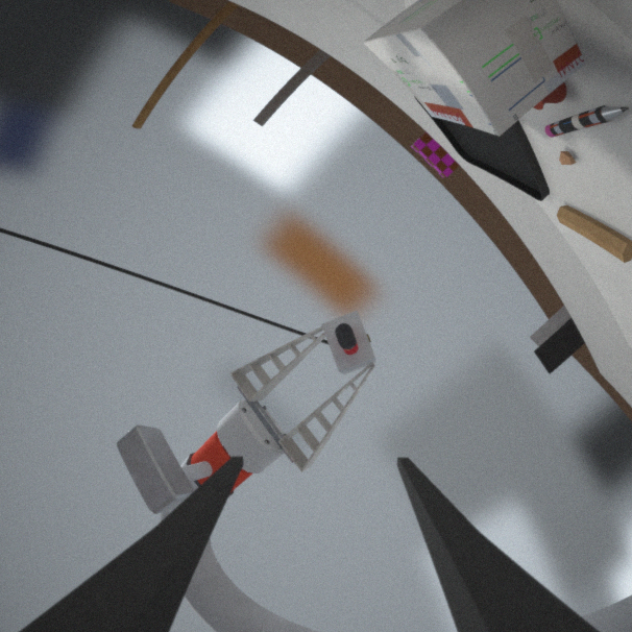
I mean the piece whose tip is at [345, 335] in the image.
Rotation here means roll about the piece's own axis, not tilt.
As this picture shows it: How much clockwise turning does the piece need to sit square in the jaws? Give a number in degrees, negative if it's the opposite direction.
-19
